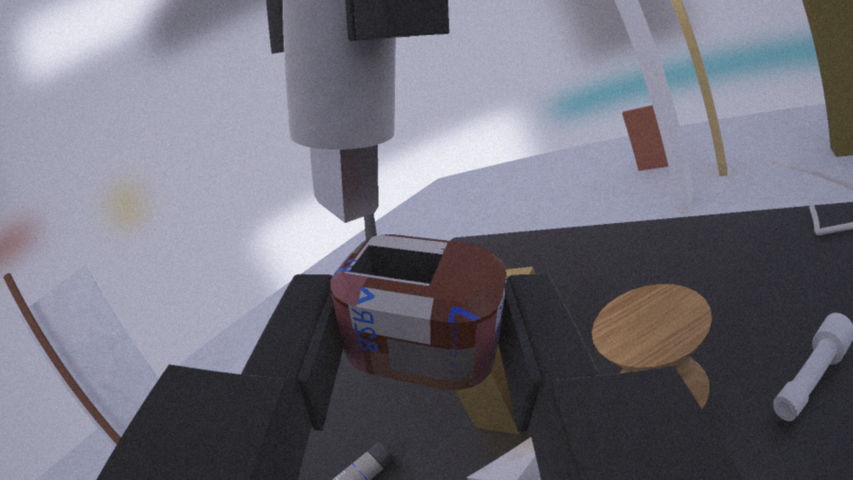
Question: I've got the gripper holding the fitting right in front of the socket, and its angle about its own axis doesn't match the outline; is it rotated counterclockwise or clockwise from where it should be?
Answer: It's rotated 34° clockwise from where it should be.
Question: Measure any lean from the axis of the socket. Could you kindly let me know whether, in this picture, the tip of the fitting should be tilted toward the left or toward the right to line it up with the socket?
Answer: The tip should be tilted toward the right.
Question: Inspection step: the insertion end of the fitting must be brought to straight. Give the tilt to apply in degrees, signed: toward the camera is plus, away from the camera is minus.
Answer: 2°
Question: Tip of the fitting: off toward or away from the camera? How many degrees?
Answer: Away, 2°
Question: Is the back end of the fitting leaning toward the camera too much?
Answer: Yes
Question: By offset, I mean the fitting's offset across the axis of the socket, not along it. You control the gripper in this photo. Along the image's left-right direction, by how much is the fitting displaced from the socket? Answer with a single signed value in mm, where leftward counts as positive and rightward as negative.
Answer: +8 mm
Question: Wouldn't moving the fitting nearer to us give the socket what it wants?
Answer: Yes
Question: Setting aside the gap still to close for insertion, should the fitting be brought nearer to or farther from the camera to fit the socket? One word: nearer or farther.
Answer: nearer
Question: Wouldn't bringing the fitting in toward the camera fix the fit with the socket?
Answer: Yes
